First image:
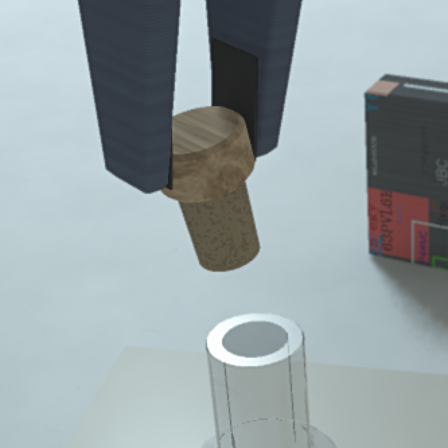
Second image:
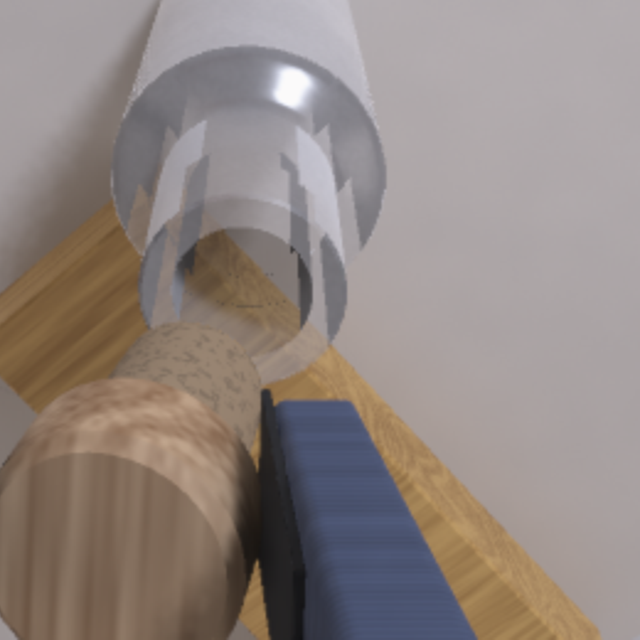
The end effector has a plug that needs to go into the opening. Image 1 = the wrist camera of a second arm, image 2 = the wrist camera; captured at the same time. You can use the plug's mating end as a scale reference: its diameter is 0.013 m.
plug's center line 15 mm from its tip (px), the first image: (210, 186)
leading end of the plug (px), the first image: (229, 253)
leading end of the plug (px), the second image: (189, 391)
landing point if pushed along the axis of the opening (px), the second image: (201, 285)

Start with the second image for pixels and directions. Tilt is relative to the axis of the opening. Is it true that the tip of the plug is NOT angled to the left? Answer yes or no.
yes

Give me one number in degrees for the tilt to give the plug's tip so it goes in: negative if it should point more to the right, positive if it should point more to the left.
+9°
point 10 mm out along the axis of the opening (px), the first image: (251, 296)
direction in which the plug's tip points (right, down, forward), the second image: [0.25, -0.20, 0.95]

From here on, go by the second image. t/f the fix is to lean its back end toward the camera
false

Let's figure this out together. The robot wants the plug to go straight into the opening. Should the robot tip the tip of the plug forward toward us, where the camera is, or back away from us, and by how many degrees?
Forward toward us, 2 degrees.
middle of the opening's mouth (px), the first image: (254, 338)
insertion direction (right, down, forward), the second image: [0.10, -0.25, 0.96]
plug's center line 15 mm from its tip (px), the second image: (147, 479)

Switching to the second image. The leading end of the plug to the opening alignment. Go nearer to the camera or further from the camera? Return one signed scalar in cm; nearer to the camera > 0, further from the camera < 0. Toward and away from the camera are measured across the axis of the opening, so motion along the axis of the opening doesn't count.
0.0

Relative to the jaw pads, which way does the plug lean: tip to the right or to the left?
right
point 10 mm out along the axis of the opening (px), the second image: (239, 339)
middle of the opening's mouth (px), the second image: (241, 293)
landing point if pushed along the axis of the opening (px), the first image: (238, 345)
